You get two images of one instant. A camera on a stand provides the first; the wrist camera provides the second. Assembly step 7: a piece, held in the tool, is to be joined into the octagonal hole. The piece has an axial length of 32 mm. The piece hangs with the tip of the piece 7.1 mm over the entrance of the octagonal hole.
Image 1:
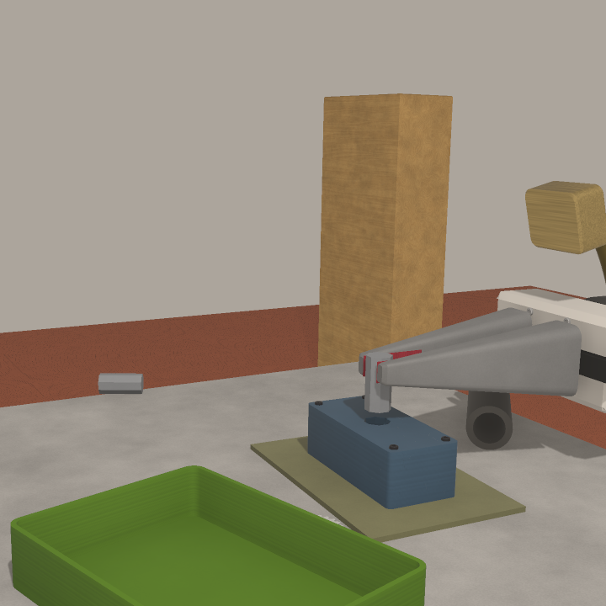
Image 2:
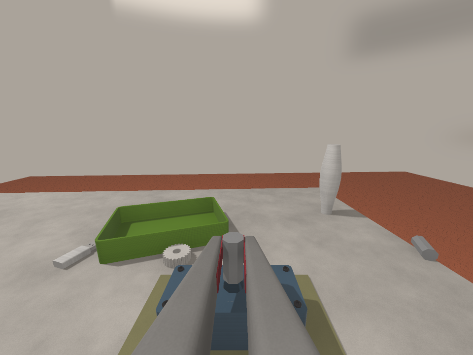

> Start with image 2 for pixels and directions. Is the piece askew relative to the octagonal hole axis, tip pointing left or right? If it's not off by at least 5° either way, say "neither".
neither

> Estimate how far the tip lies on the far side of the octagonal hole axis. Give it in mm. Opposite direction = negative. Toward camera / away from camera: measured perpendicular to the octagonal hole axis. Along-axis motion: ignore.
0.0
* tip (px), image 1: x=377, y=409
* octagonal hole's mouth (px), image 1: x=377, y=420
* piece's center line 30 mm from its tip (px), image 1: x=379, y=358
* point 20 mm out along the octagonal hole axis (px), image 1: x=378, y=387
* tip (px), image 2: x=233, y=276
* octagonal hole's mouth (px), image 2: x=233, y=284
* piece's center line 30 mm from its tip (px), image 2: x=233, y=239
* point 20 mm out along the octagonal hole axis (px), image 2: x=233, y=261
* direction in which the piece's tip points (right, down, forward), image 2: [0.00, 0.97, 0.25]
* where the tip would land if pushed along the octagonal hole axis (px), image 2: x=233, y=284
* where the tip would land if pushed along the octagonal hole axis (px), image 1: x=377, y=420
